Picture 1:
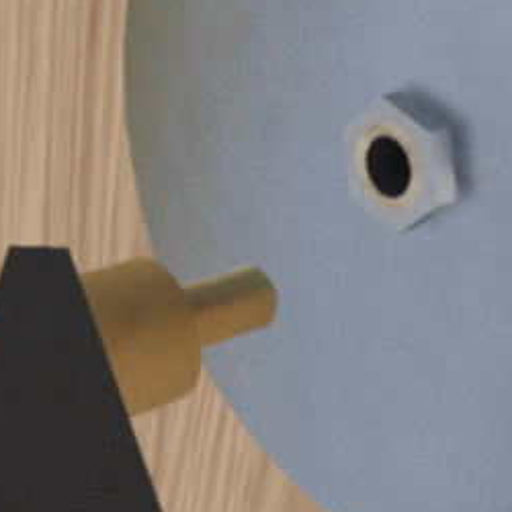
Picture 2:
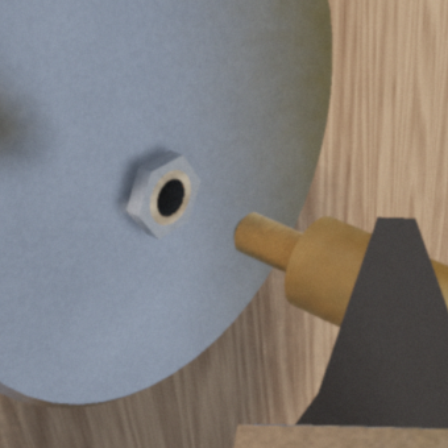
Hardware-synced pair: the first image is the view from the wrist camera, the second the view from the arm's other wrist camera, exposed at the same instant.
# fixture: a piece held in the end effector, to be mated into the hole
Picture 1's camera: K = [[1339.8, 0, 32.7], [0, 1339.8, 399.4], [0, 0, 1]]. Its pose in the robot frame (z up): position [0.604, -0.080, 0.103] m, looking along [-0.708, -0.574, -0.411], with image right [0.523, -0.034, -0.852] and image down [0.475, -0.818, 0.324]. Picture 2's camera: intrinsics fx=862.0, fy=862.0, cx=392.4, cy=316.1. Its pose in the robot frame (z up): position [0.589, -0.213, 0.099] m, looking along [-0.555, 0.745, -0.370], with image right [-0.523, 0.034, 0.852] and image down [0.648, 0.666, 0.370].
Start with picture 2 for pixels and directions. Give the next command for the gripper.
Move the piece 6.7 mm further from the camera. Then guide it straight in.
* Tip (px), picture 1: [262, 293]
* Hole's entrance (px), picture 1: [388, 166]
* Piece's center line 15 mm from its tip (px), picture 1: [114, 342]
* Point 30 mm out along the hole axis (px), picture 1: [112, 260]
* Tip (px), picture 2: [242, 230]
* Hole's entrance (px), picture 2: [170, 197]
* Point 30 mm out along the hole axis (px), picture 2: [344, 271]
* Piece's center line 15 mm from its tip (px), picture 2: [339, 273]
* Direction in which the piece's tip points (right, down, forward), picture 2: [-0.86, -0.39, 0.34]
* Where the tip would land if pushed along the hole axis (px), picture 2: [140, 187]
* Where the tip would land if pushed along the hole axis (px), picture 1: [416, 236]

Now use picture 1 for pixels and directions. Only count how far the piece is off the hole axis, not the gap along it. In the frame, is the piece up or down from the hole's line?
It's down from the line in the frame.

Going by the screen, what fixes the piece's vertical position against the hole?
Bring it higher

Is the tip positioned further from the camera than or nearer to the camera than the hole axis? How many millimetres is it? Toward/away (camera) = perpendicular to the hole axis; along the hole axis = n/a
Nearer, 0.5 mm
